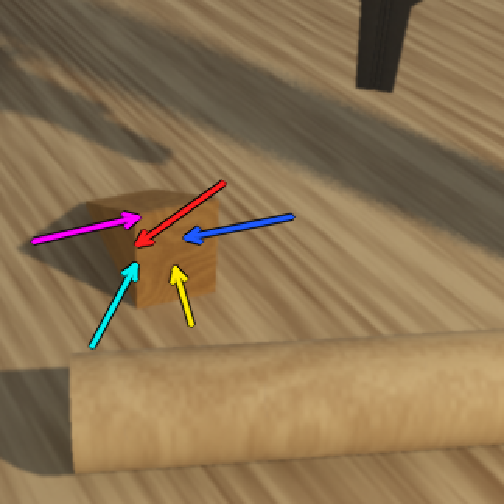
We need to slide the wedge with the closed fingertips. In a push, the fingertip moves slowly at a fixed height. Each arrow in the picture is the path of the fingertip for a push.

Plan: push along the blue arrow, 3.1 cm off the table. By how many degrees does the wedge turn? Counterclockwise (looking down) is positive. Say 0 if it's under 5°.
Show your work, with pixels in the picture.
The push goes from [291, 216] to [186, 237].
In the picture, it goes mostly left.
The center of mass is at [154, 232]. Projected to the push's height, it's at [154, 203].
The push's line passes below the center of mass.
Pushing left, below the center of mass, turns it clockwise.
Answer: -27
